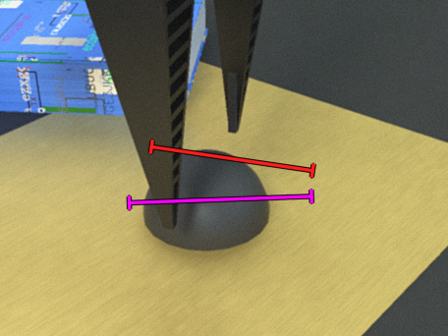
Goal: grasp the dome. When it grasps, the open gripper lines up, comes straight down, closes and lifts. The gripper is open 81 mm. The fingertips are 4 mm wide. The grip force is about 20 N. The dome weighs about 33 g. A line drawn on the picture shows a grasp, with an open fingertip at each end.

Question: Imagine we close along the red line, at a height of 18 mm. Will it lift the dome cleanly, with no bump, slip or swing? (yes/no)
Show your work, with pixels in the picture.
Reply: Open fingertips: (151, 146) and (312, 170)
Way in: clear.
The fingers overlap it by 4 mm from their tips.
They only catch its edge, so the first finger pushes it aside.
Answer: no
